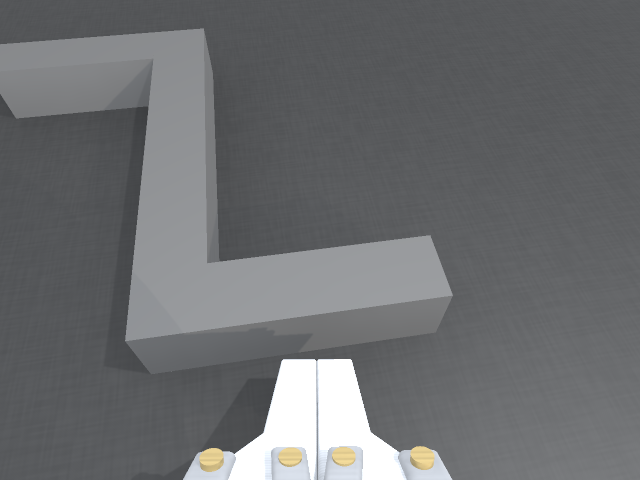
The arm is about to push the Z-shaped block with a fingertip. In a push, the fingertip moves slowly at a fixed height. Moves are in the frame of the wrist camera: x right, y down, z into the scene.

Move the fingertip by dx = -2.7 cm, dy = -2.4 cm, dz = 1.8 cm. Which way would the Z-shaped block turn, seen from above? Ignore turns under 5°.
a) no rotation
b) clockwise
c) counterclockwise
a
